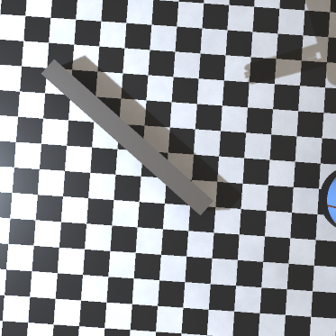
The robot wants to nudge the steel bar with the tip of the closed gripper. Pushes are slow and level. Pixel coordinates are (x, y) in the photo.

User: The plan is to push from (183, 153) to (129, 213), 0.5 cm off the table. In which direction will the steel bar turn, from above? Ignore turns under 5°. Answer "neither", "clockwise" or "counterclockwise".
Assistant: clockwise
